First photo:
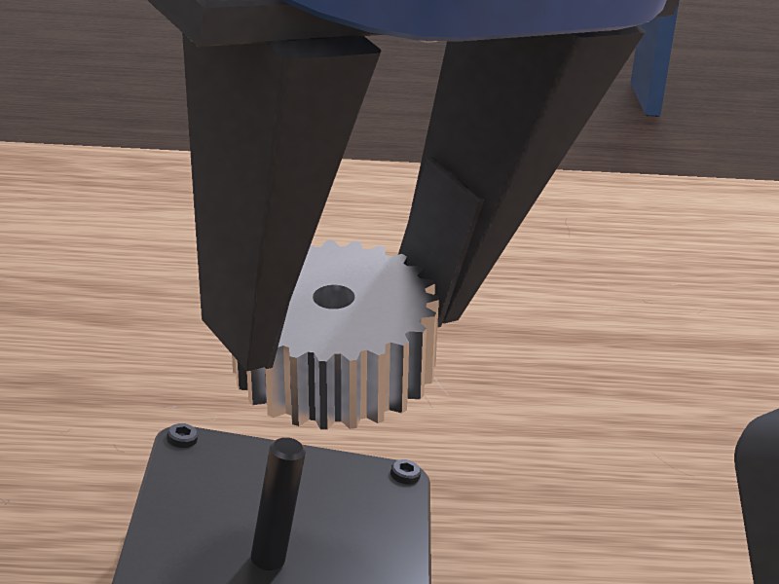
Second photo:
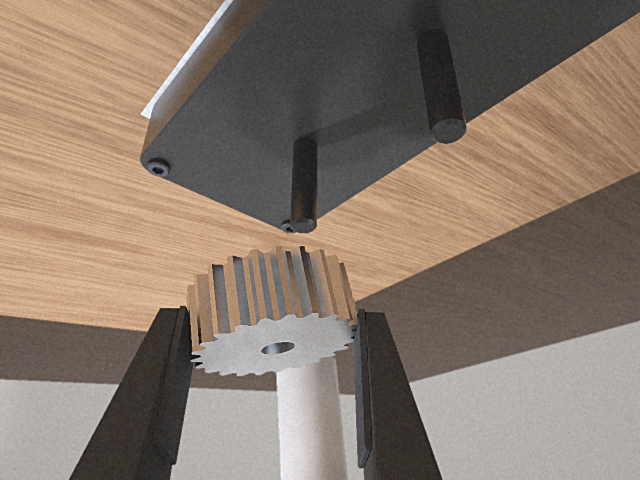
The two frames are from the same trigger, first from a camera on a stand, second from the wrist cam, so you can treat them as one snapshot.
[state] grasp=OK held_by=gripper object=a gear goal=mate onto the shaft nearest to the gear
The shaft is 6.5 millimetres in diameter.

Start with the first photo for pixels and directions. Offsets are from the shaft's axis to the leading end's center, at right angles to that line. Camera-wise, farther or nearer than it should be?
Farther

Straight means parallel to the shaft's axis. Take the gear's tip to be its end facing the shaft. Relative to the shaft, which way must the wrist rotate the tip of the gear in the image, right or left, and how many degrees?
Left, 9 degrees

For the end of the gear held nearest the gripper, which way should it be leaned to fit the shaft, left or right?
right

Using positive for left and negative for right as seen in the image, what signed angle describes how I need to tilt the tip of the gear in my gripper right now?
9°

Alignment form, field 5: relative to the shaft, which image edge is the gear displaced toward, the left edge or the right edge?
Right edge

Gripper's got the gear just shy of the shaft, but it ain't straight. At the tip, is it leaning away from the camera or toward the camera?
Away

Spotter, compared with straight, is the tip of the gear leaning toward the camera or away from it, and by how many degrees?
Away from the camera, 7°
